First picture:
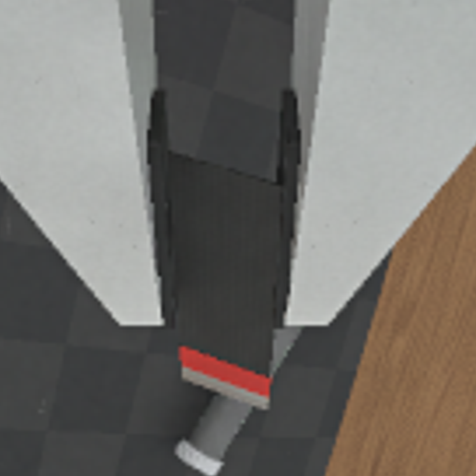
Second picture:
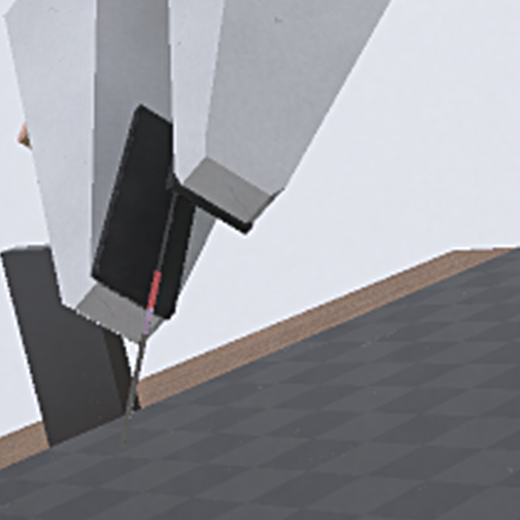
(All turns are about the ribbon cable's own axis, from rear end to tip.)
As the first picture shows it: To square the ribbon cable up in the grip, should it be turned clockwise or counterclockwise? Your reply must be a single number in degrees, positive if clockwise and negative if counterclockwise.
-24
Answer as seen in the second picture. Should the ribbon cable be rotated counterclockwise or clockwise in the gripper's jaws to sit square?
clockwise
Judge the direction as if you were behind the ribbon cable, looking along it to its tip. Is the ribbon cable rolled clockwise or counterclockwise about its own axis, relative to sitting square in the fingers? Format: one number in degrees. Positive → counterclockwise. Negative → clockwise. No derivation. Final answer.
-24
